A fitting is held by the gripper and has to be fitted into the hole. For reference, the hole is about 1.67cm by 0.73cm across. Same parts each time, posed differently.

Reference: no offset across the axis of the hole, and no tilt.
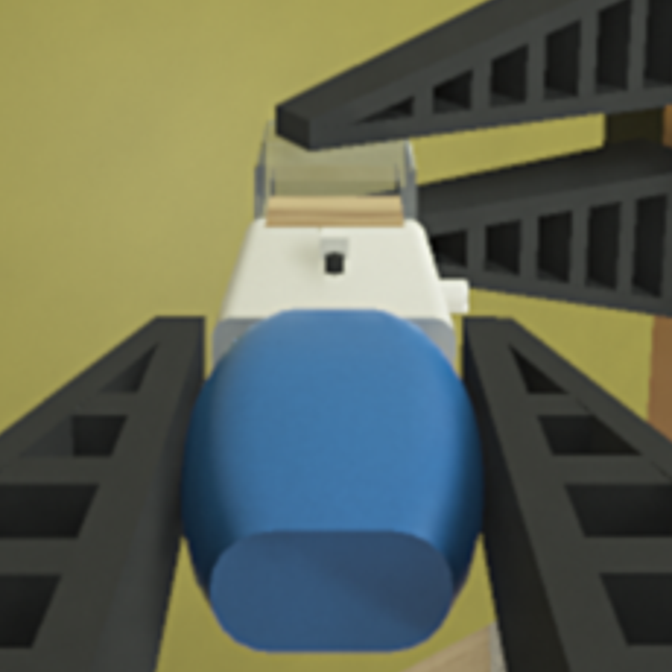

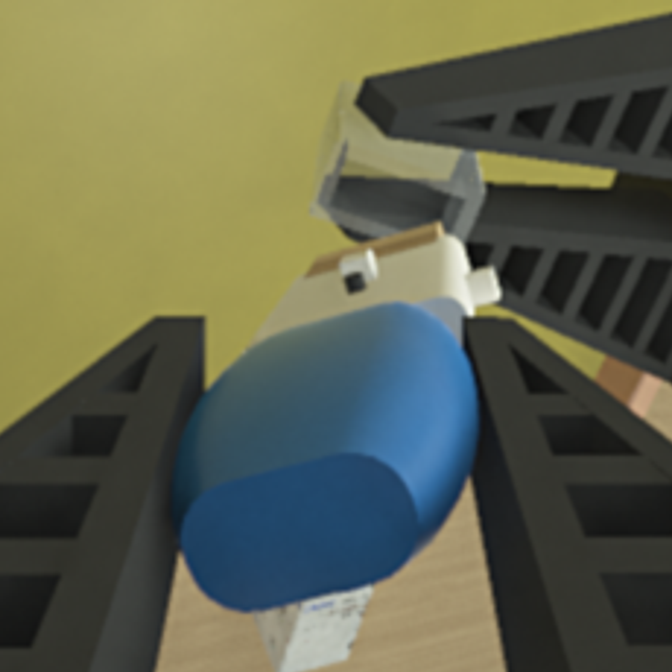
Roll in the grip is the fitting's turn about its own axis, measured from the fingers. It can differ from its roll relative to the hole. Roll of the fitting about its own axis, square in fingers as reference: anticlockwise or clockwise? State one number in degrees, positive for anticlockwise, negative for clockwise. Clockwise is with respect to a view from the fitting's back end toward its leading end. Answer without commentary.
+17

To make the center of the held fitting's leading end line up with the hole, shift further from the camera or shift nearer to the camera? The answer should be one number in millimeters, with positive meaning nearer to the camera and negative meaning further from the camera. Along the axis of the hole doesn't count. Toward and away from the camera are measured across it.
+4.2

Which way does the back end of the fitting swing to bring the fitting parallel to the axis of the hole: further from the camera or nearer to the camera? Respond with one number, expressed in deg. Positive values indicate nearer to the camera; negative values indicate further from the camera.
-15

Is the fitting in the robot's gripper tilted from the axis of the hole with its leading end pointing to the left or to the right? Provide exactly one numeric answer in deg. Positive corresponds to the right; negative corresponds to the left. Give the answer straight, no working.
+5

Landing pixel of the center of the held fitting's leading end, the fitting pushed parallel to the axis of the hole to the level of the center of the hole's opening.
x=385, y=231

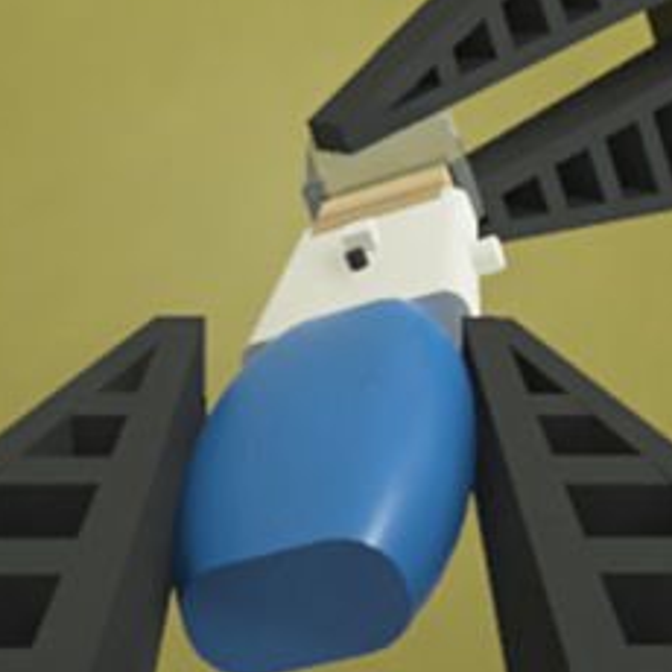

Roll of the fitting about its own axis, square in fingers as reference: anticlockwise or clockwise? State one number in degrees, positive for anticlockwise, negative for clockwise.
+21

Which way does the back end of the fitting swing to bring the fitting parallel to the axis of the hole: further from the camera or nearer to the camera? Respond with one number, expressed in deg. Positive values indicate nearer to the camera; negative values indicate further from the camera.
+2

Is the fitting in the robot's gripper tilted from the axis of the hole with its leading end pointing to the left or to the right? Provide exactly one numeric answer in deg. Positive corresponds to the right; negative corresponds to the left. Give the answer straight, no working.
+8

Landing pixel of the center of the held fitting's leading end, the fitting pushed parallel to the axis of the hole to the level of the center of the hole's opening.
x=392, y=201

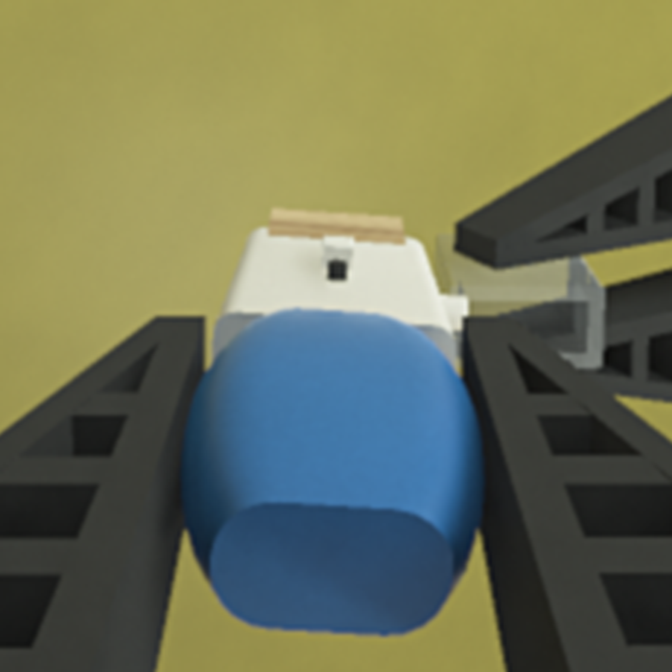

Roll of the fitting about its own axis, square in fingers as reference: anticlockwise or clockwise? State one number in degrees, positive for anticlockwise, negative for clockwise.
-4

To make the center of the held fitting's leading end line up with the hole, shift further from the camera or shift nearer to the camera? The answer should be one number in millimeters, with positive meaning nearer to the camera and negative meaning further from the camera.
-21.1

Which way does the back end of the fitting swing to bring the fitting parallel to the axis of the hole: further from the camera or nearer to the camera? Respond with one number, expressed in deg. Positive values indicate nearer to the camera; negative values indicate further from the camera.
0

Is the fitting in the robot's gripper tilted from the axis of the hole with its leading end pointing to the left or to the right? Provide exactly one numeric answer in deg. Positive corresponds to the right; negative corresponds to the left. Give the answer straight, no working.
0

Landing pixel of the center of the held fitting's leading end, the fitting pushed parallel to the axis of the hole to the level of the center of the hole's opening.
x=334, y=217

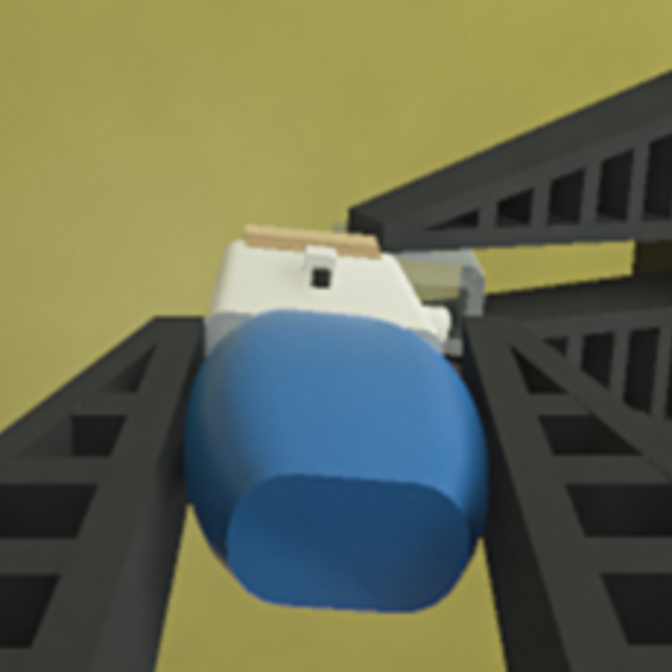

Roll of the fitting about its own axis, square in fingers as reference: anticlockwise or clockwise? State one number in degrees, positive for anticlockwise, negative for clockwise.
-6

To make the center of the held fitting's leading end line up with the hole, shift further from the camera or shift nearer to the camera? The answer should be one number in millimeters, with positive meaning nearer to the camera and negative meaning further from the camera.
-11.8

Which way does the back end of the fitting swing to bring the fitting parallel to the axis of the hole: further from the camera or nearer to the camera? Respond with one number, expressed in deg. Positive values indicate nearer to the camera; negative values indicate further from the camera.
0

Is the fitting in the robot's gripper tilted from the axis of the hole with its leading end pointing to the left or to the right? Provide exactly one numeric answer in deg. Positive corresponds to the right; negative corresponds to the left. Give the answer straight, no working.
-3

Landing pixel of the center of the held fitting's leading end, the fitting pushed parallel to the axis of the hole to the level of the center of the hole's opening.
x=308, y=233

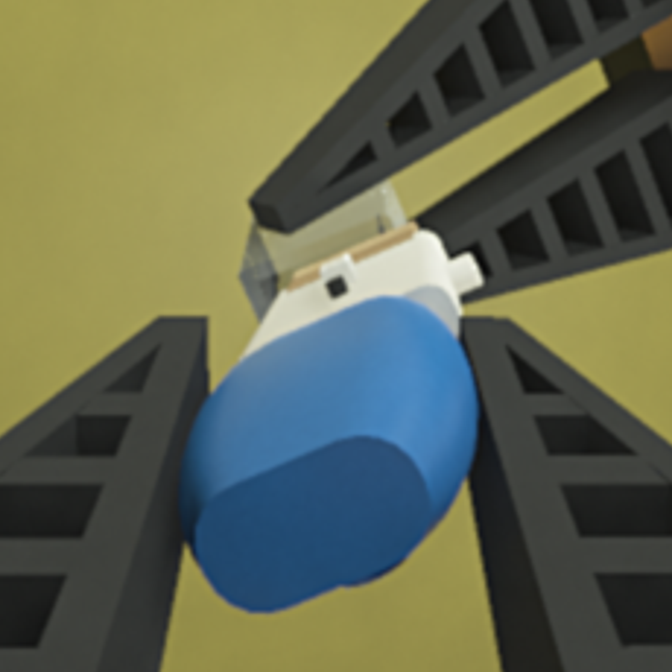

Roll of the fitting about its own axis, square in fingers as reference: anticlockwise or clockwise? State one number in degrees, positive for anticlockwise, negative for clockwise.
+25

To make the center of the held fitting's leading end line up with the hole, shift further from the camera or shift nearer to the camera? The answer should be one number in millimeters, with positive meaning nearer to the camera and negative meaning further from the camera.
-2.7

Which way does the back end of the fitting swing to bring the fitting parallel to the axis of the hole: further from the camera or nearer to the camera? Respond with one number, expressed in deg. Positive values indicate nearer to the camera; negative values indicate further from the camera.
-9

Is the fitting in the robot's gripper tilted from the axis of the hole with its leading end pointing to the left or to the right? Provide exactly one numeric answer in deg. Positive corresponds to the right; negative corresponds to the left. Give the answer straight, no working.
+4

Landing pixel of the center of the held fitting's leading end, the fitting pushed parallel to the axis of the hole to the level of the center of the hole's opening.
x=365, y=261

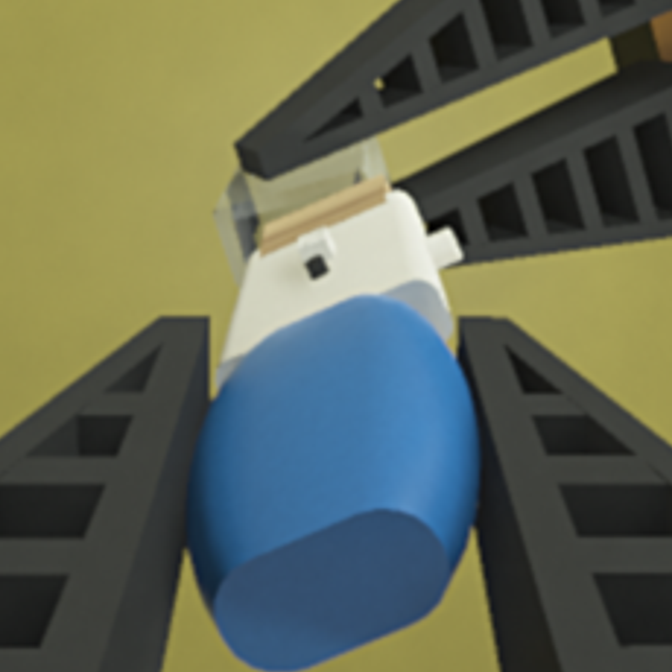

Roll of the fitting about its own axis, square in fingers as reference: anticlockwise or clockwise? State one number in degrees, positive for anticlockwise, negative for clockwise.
+25

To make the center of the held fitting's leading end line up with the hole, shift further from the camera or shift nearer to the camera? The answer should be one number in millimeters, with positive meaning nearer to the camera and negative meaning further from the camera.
-4.4

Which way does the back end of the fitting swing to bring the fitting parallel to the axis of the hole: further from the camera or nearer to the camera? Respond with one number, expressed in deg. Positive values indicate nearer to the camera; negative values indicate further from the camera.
-2

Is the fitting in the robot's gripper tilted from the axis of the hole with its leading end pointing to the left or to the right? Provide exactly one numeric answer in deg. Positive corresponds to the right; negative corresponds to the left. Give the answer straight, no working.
-3

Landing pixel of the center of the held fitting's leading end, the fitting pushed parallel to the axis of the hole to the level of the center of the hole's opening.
x=337, y=205

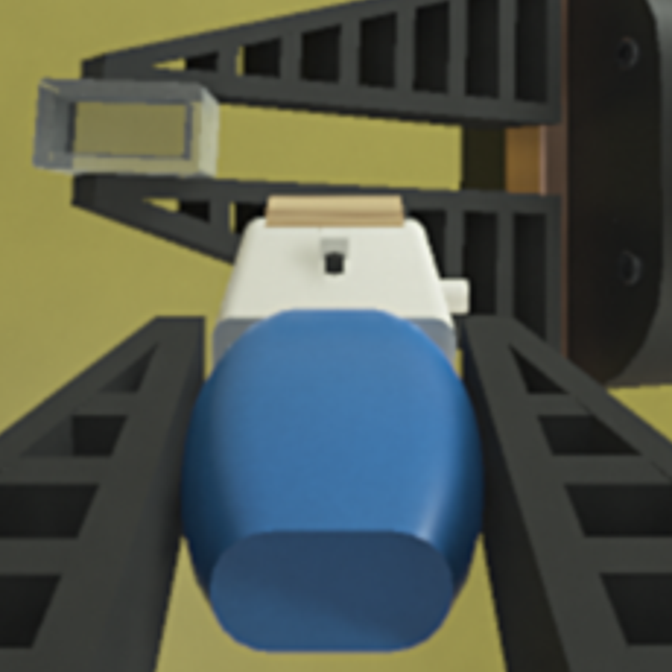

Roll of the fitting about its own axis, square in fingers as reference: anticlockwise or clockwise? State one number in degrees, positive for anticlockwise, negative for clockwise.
0

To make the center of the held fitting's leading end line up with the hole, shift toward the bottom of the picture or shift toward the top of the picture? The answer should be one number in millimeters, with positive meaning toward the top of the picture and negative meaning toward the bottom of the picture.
+11.9

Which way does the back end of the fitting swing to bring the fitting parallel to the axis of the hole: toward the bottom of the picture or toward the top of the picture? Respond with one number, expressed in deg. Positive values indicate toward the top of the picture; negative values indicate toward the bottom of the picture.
+19

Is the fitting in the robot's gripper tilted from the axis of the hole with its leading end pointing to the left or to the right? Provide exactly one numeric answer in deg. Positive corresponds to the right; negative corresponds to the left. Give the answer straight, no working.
+1

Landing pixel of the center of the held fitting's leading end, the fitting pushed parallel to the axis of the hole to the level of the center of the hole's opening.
x=334, y=221
